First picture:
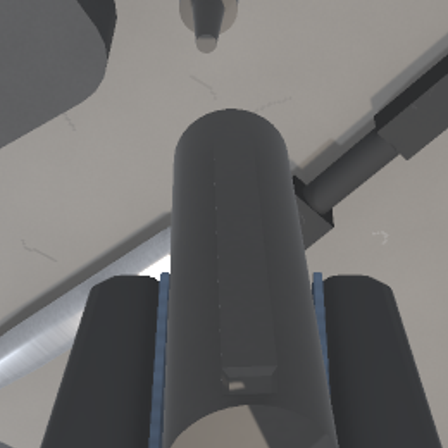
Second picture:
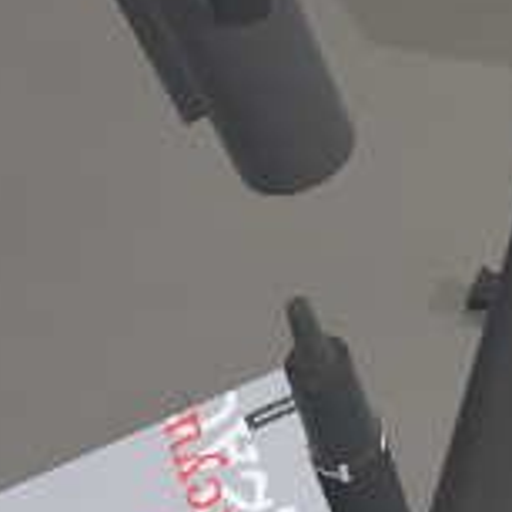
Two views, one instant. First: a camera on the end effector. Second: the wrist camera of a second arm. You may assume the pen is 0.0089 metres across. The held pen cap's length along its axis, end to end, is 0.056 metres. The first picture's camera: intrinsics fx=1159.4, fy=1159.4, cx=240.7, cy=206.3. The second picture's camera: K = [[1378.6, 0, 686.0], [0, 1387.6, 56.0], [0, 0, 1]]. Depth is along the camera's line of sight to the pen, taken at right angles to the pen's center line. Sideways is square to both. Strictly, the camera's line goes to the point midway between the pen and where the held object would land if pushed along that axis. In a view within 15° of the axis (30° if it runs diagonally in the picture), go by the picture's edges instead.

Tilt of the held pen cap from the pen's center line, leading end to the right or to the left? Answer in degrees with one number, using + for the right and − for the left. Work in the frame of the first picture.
-2
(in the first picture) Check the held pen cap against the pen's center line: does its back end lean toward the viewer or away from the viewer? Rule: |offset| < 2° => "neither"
toward
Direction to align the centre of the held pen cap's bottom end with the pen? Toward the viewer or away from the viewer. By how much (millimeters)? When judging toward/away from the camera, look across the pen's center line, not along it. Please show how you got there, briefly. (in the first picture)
The first picture: leading end at x=231, y=161, pen at x=206, y=43
The second picture: leading end at x=297, y=151, pen at x=297, y=305
Let g be the gap along the axis, d the offset away from the first picture's camera, and s the offset to the right in the first picture
s ≈ 3.6 mm
In the first picture it looks 13.4 mm out along the axis: 0.42 g + 0.91 d - 0.03 s = 13.4
In the second picture it looks 15.9 mm out along the axis: 0.65 g + 0.76 s = 15.9
Solving: g = 20.3 mm, d = 5.5 mm
So: toward, 5.5 mm
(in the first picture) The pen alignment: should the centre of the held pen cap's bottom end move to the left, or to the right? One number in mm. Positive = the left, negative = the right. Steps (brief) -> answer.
Leading end at x=231, y=161, pen at x=206, y=43
Gap along the axis ≈ 20.2 mm
Pushed straight on, it lands at x=232, y=83
Its miss has a component of 27.3 px to the right
Scale that way ≈ 7.68 px/mm
Offset = 27.3 / 7.68 = 3.6 mm
So: +3.6
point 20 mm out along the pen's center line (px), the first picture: x=201, y=117
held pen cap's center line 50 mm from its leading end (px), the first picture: x=248, y=429
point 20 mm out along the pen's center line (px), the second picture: x=256, y=191
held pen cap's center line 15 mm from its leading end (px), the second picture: x=250, y=54
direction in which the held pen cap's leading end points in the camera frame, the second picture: [0.13, 0.72, 0.68]
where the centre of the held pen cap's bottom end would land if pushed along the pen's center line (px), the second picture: x=334, y=267
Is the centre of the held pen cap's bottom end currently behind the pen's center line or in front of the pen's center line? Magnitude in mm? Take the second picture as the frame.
behind, 3.7 mm
